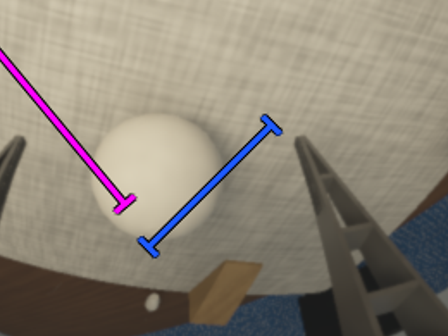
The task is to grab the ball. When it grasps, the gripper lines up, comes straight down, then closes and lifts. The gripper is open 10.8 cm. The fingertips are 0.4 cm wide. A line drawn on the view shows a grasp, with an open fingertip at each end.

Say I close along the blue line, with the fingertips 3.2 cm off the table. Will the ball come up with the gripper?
No.
